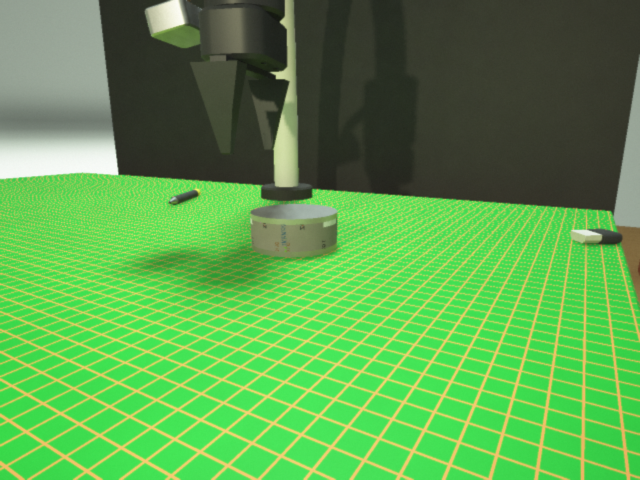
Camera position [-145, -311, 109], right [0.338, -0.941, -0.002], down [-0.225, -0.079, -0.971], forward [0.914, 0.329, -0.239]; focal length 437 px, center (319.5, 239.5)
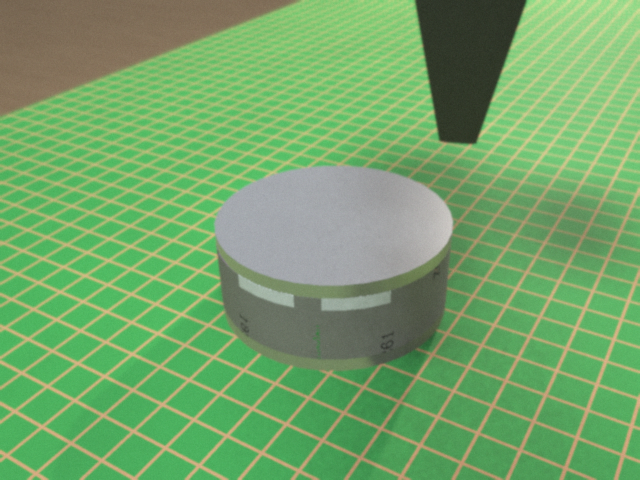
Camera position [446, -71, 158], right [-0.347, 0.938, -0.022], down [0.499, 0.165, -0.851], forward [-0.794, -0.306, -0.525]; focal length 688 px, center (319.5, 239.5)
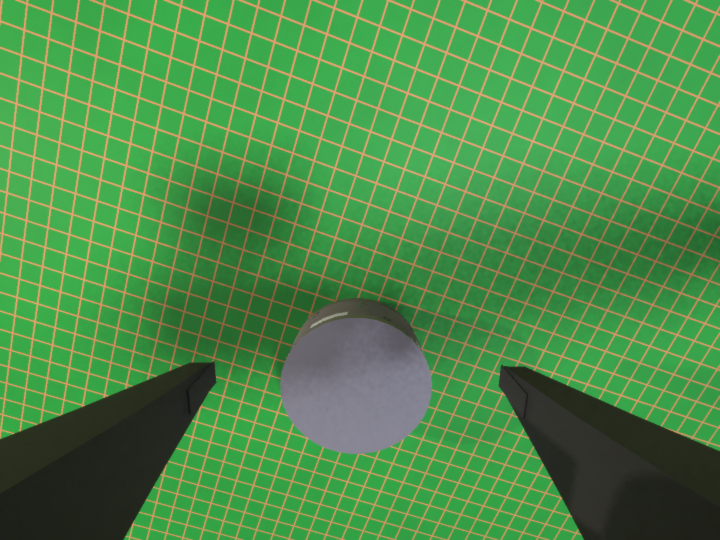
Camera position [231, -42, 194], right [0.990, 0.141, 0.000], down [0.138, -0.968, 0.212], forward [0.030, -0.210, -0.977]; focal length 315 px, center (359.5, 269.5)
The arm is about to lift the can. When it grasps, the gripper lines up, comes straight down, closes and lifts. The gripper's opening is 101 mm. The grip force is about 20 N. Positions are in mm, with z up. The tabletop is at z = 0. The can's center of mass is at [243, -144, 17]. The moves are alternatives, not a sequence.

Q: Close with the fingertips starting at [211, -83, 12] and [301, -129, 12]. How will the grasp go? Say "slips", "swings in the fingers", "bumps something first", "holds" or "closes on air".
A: slips

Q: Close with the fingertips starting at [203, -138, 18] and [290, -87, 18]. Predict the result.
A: A finger hits the can on the way in.

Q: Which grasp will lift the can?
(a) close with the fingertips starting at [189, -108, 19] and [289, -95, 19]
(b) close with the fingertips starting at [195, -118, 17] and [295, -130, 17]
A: (b)

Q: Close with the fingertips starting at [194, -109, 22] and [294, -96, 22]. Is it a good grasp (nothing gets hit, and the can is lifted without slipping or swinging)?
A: No

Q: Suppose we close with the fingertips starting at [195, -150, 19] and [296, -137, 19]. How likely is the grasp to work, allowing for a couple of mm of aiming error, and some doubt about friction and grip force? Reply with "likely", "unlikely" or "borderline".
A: likely

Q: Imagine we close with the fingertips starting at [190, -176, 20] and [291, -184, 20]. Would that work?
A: No.

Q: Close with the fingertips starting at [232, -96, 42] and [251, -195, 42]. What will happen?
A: The fingers miss it, and close on air.
